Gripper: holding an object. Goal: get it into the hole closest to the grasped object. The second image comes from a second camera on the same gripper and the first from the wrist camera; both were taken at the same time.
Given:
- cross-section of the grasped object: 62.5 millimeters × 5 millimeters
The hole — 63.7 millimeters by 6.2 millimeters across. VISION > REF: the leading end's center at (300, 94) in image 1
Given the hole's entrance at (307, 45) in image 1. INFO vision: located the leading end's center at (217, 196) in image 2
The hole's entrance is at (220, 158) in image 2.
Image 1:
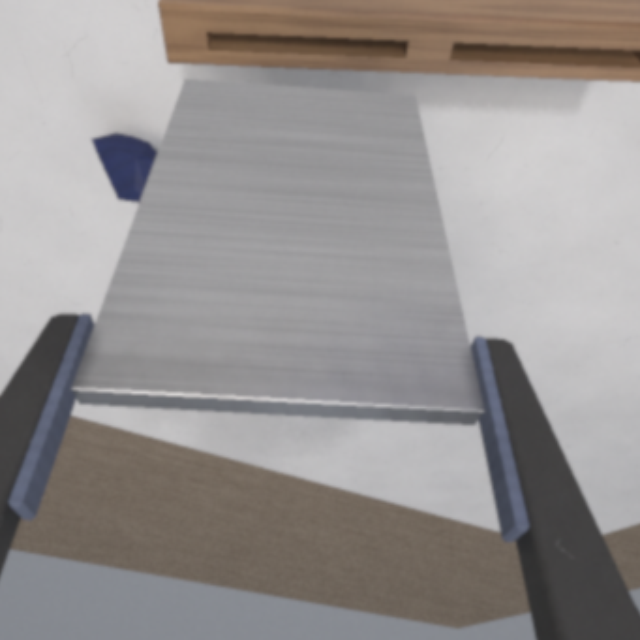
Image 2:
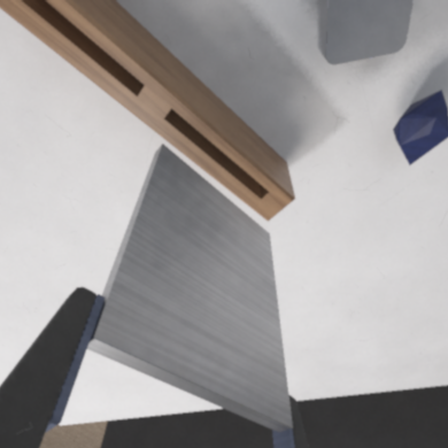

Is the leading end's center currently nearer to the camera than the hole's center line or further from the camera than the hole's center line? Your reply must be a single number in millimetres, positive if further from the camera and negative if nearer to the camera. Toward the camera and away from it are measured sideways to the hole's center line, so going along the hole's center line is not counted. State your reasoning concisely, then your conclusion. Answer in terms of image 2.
Image 2: leading end at (217, 196), hole at (220, 158)
Image 1: leading end at (300, 94), hole at (307, 45)
Let g be the gap along the axis, d the offset away from image 2's camera, and s the offset to the right in image 2
s ≈ -0.1 mm
In image 2 it looks 15.7 mm out along the axis: 0.44 g + 0.9 d = 15.7
In image 1 it looks 13.0 mm out along the axis: 0.46 g - 0.69 d + 0.56 s = 13.0
Solving: g = 31.5 mm, d = 2.1 mm
Answer: 2.1

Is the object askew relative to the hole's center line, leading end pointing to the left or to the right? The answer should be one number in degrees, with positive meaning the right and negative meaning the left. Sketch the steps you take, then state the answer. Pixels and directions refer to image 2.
Leading end at (217, 196)
50 mm back along its center line: (212, 278)
If it were straight, that would be at (212, 278)
The difference has a component of 0.0 px to the right
At about 3.05 px/mm, that's 0.0 / 3.05 = 0.0 mm
Its tail end leans asin(0.0 / 50) = 0° that way
Answer: 0

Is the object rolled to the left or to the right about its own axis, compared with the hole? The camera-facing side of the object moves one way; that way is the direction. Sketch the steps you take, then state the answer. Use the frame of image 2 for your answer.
Across its leading end, its midline runs from (158, 147) to (265, 236)
Matched to the hole, that would run from (157, 149) to (267, 234)
So it's rolled about 2° to the right
Answer: right
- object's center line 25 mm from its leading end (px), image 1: (296, 150)
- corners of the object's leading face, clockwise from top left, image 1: (185, 78), (415, 95), (412, 110), (186, 94)
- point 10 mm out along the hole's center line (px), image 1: (306, 61)
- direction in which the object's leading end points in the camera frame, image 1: [0.02, -0.68, 0.73]
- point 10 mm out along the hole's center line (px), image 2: (219, 167)
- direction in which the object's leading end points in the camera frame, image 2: [0.04, -0.71, 0.70]
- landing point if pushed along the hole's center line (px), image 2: (220, 161)
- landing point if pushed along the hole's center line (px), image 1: (304, 40)
